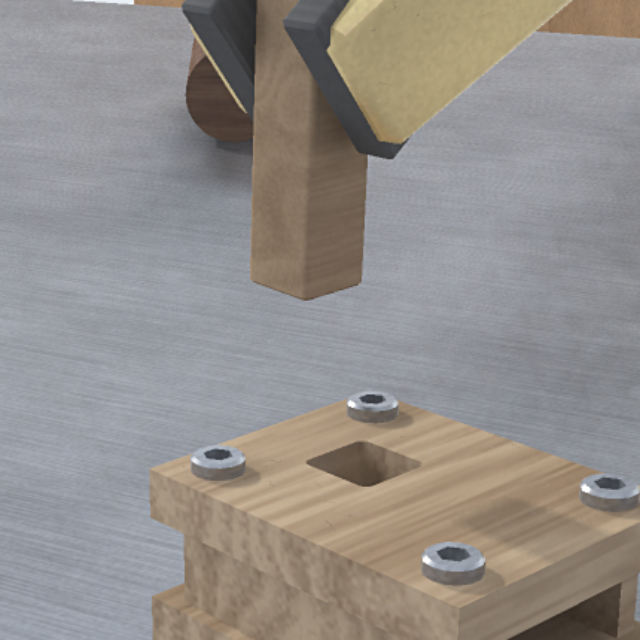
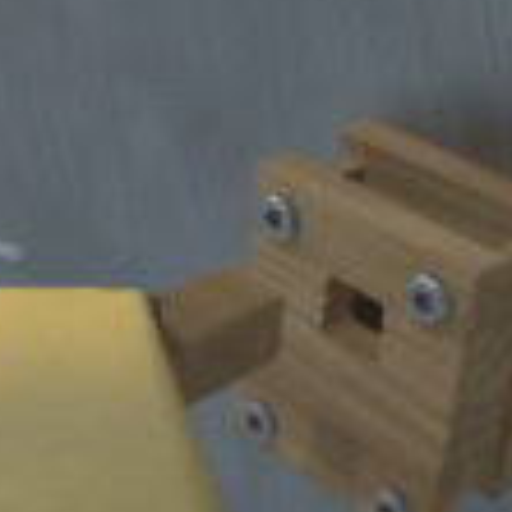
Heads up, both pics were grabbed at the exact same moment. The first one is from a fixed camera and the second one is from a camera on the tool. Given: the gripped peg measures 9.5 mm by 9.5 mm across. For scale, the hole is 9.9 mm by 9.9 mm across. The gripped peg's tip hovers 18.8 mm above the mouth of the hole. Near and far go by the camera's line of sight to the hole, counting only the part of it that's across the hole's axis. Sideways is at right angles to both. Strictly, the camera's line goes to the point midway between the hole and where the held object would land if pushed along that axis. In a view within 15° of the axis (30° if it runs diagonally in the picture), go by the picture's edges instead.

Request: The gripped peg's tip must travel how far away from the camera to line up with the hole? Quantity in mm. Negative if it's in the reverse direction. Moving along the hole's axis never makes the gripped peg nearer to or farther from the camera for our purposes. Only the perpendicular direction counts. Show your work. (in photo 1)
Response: Photo 1: leading end at (305,282), hole at (364,463)
Photo 2: leading end at (255,309), hole at (352,320)
Let g be the gap along the axis, d the offset away from photo 1's camera, and s the offset to the right in photo 1
s ≈ -7.0 mm
In photo 1 it looks 20.3 mm out along the axis: 0.92 g + 0.39 d + 0.01 s = 20.3
In photo 2 it looks 9.1 mm out along the axis: 0.76 g - 0.65 d + 0.04 s = 9.1
Solving: g = 18.9 mm, d = 7.7 mm
So: -7.7
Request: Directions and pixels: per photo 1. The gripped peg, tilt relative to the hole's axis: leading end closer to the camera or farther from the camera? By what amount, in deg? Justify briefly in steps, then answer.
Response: If it were straight, the gripped peg would be seen about 73° from end-on
It's seen about 71° from end-on
Its rear end leans 73 - 71 = 2° closer to the camera, so its leading end points farther from the camera
So: farther, 2 degrees
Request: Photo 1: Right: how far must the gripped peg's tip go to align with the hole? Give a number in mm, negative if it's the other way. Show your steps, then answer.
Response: Leading end at (305,282), hole at (364,463)
Gap along the axis ≈ 18.8 mm
Pushed straight in, it lands at (303,435)
Its miss has a component of 60.9 px left
Scale that way ≈ 8.76 px/mm
Offset = 60.9 / 8.76 = 7.0 mm
So: 7.0
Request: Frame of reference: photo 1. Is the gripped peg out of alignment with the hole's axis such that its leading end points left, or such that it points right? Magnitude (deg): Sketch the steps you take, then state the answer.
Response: Leading end at (305,282)
20 mm back along its center line: (311,110)
If it were straight, that would be at (307,109)
The difference has a component of 4.4 px right
At about 9.16 px/mm, that's 4.4 / 9.16 = 0.5 mm
Its rear end leans asin(0.5 / 20) = 1° that way, so its leading end points left
So: left, 1 degree
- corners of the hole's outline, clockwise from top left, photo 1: (301,462), (362,439), (427,464), (366,488)
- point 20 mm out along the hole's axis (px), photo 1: (368,294)
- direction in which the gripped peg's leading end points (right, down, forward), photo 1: [0.01, 0.93, 0.37]
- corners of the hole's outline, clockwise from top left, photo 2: (327,272), (385,305), (376,369), (320,335)
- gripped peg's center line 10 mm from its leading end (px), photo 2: (188,343)
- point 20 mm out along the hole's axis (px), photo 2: (236,381)
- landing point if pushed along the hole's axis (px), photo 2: (365,255)
